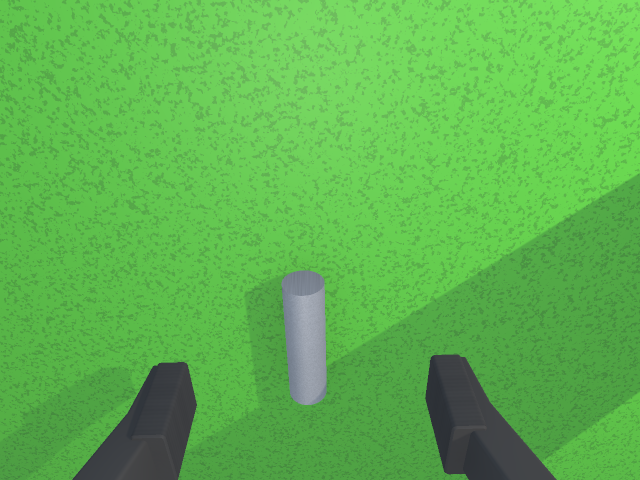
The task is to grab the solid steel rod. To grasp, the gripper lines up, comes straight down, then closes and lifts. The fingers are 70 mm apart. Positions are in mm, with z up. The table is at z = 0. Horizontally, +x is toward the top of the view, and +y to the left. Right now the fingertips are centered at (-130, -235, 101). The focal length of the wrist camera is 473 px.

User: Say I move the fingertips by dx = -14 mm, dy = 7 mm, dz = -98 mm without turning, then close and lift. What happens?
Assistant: The fingers miss it, and close on air.

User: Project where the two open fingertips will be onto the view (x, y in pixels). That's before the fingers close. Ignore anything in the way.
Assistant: (225, 250) and (368, 246)

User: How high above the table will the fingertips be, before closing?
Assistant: 3 mm
